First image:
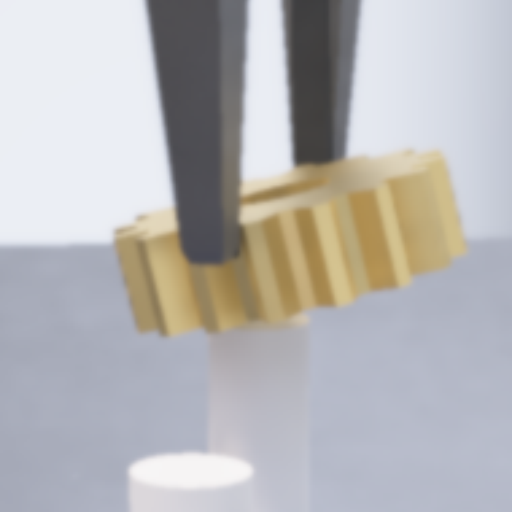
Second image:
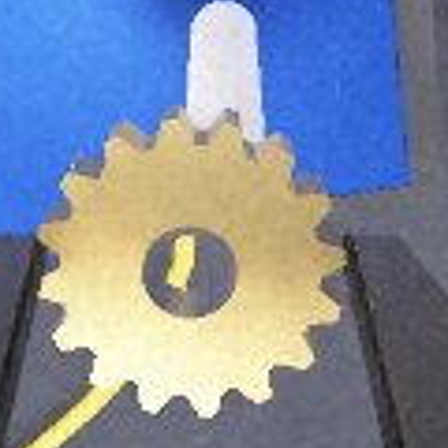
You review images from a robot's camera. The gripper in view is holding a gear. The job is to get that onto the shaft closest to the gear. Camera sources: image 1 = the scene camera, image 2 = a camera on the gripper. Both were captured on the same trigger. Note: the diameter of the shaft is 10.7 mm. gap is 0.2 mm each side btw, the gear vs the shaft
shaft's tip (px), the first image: (258, 318)
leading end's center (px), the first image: (301, 287)
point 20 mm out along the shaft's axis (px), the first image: (259, 130)
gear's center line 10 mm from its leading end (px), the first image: (278, 194)
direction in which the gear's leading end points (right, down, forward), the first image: [0.22, 0.94, 0.24]
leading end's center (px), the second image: (192, 247)
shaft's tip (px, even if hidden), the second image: (224, 188)
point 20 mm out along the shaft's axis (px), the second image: (225, 276)
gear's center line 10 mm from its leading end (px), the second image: (189, 272)
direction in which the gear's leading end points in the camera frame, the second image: [0.04, -0.26, 0.97]
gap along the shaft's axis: 5 mm
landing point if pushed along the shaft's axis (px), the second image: (193, 228)
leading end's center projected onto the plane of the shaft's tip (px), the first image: (301, 330)
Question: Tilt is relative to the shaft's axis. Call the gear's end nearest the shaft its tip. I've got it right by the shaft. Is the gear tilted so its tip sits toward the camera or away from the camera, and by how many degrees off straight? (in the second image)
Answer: Tip away from the camera, 14°
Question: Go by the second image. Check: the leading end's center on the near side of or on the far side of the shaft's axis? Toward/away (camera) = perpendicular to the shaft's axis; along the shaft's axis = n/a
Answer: far side
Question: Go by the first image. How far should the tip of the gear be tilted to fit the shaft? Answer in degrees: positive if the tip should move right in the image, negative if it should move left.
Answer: -14°
